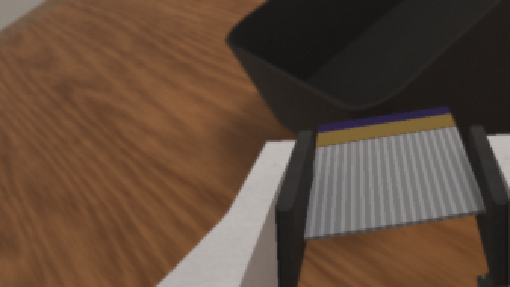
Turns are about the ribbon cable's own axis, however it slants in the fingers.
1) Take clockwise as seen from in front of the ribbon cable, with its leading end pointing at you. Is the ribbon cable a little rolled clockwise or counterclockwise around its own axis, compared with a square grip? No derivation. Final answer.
Clockwise
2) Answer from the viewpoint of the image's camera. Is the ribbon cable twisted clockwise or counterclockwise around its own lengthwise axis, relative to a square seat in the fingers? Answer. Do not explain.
Counterclockwise
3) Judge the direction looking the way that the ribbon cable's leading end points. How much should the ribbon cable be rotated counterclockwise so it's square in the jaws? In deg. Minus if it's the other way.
-6
